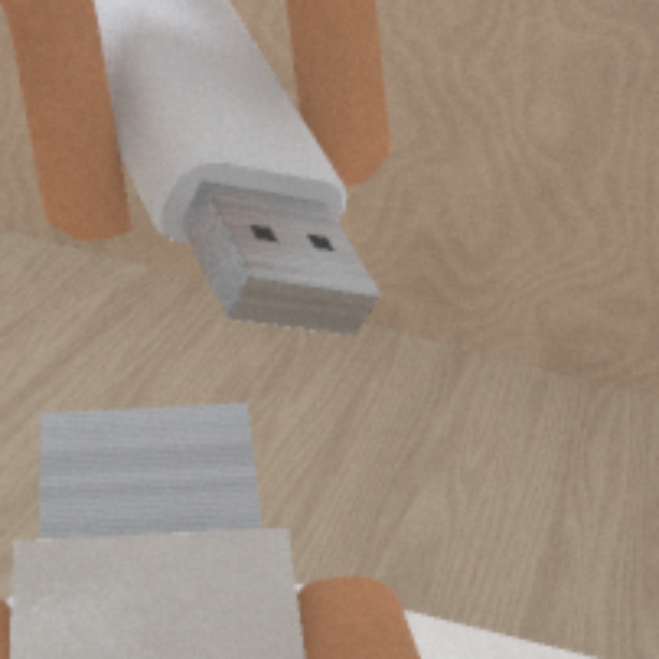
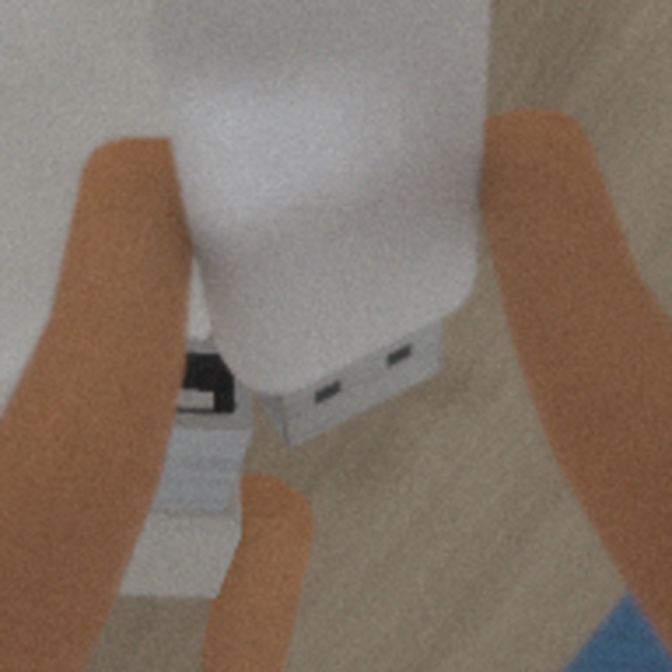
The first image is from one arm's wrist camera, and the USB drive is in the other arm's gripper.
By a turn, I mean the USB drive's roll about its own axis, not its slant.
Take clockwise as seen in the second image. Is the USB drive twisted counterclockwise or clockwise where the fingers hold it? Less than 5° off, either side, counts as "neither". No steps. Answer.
counterclockwise
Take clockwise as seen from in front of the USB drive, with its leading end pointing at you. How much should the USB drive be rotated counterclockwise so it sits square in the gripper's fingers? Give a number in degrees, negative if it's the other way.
25
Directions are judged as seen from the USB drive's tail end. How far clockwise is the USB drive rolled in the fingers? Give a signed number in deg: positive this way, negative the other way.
-25
